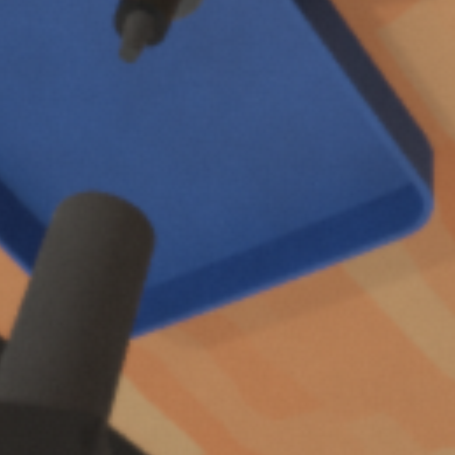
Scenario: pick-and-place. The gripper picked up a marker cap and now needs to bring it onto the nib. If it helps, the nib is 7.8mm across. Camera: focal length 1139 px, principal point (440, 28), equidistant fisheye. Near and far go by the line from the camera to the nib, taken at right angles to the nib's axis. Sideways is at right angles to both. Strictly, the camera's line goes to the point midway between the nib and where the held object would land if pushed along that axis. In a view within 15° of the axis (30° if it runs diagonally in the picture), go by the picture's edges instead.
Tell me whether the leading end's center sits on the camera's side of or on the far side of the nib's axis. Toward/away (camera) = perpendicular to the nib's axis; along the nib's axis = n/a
far side
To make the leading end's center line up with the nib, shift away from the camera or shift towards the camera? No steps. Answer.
towards
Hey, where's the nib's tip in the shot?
(128, 55)
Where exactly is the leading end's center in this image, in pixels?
(104, 229)
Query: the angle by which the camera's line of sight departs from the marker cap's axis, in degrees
46°
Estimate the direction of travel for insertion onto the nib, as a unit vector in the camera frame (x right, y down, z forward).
[0.00, -0.55, 0.84]
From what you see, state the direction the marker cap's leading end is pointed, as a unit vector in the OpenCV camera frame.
[0.00, -0.55, 0.84]
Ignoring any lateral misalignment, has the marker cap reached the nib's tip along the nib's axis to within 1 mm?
no
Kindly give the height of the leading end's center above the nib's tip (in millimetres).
26.6 mm
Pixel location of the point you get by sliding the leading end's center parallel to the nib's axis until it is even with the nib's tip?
(155, 75)
